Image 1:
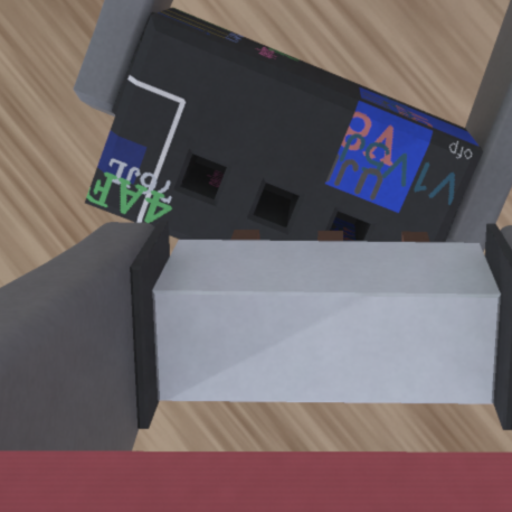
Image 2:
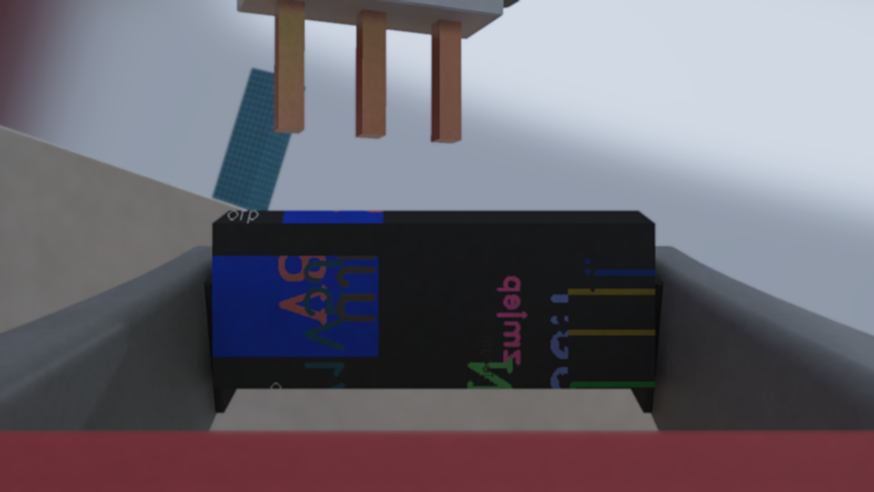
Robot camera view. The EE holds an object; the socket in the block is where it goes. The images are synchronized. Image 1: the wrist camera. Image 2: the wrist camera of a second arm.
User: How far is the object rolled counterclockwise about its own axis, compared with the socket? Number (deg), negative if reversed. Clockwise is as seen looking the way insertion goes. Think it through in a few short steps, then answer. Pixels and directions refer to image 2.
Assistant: Across its leading end, its midline runs from (276, 130) to (456, 142)
Matched to the socket, that would run from (276, 136) to (464, 136)
So it's rolled about 22° counterclockwise
Final answer: 22
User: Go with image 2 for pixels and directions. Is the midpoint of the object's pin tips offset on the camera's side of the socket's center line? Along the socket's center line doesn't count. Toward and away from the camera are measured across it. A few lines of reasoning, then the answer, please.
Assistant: Image 2: leading end at (370, 136), socket at (429, 214)
Image 1: leading end at (330, 242), socket at (275, 206)
Let g be the gap along the axis, d the offset away from image 2's camera, and s the offset to the right in image 2
s ≈ -8.7 mm
In image 2 it looks 11.5 mm out along the axis: 1.0 g - 0.03 d = 11.5
In image 1 it looks 3.4 mm out along the axis: 0.27 g + 0.96 d - 0.12 s = 3.4
Solving: g = 11.5 mm, d = -0.8 mm
Final answer: yes
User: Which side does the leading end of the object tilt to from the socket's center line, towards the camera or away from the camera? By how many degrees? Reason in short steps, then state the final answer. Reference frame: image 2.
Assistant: Leading end at (370, 136)
10 mm back along its center line: (370, 68)
If it were straight, that would be at (370, 68)
The difference has a component of 0.5 px away from the camera
At about 1.53 px/mm, that's 0.5 / 1.53 = 0.3 mm
Its tail end leans asin(0.3 / 10) = 2° that way, so its leading end points towards the camera
Final answer: towards, 2 deg
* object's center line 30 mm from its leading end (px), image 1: (327, 329)
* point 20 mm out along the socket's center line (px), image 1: (267, 245)
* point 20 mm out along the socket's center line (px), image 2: (429, 79)
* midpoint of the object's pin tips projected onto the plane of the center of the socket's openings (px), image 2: (370, 214)
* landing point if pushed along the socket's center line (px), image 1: (330, 220)
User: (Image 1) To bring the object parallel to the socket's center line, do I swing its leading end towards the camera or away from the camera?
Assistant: away
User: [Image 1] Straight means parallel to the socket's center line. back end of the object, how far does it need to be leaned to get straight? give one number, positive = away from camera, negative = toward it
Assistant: -2°
